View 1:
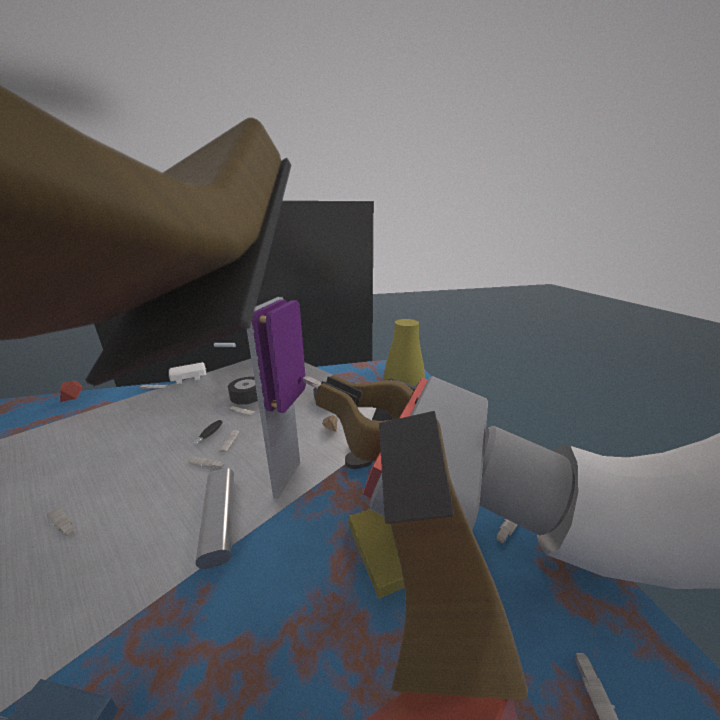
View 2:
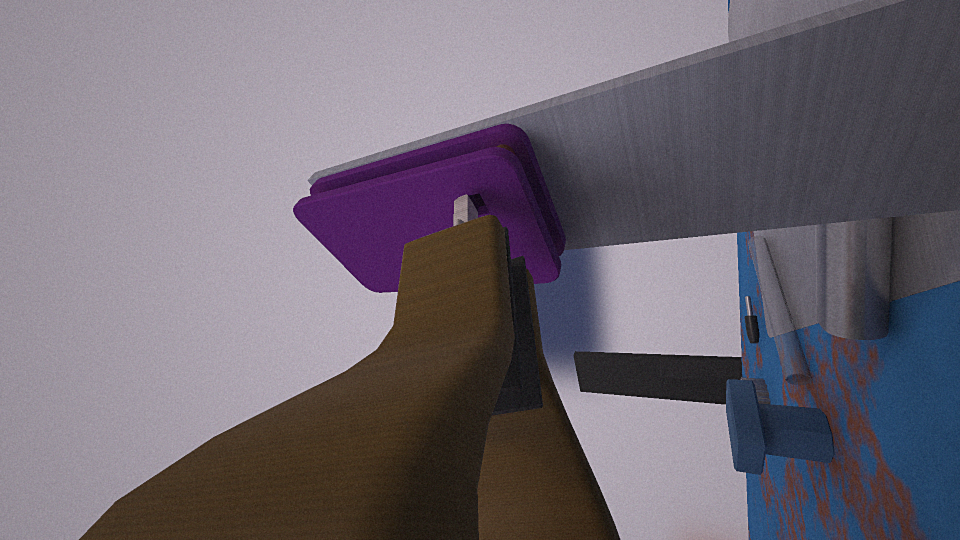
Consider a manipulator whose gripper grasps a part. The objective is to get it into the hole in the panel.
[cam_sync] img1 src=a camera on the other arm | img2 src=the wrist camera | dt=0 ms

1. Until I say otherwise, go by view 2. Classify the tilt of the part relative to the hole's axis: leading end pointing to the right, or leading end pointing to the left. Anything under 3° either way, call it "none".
left
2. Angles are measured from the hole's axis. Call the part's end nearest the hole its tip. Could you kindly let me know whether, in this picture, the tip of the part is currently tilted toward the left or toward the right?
The tip is tilted toward the left.
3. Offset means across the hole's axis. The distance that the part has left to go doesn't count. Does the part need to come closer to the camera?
No.
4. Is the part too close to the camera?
Yes.
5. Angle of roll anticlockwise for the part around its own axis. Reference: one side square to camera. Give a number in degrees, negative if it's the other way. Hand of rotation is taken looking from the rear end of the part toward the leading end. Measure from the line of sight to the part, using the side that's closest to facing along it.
26.5
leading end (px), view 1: [304, 378]
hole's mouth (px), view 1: [299, 380]
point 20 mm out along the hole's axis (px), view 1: [324, 383]
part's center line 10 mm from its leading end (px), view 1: [315, 383]
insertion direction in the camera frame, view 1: [-0.97, -0.10, 0.24]
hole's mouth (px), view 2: [477, 204]
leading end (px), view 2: [466, 200]
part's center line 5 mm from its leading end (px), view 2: [466, 216]
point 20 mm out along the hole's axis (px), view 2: [449, 270]
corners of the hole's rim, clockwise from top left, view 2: [464, 196], [479, 193], [490, 213], [475, 215]
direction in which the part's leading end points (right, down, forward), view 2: [-0.02, -0.80, 0.61]
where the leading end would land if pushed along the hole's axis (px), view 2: [469, 194]
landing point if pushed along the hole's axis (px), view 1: [301, 378]
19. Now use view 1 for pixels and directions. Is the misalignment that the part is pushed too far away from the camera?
Yes
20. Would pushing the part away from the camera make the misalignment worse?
Yes
